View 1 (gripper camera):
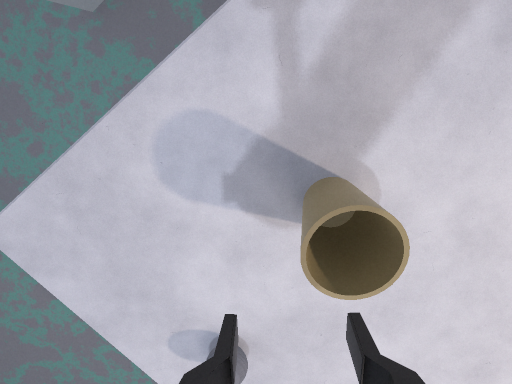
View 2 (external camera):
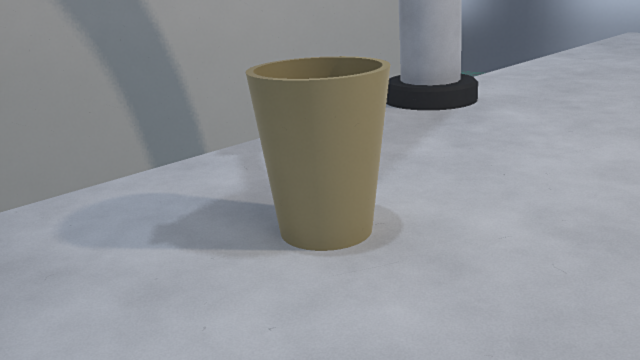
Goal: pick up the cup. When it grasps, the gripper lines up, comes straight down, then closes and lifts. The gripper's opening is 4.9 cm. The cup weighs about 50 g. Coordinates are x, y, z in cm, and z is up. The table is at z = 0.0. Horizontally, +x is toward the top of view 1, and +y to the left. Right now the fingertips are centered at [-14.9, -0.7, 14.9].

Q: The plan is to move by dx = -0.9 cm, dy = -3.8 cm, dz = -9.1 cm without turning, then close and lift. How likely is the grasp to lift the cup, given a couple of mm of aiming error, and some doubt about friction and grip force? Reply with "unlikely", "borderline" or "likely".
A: unlikely

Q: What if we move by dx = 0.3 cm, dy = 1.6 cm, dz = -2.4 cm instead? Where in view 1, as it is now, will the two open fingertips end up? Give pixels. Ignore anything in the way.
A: [209, 289] and [305, 287]

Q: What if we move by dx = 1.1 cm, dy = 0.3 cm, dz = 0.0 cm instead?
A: [230, 306] and [341, 305]

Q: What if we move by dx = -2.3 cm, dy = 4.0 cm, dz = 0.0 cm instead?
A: [154, 364] and [256, 363]

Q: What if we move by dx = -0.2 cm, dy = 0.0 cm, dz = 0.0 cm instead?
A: [237, 329] and [346, 328]

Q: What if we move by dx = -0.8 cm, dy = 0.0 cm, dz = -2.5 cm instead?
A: [241, 305] and [335, 304]
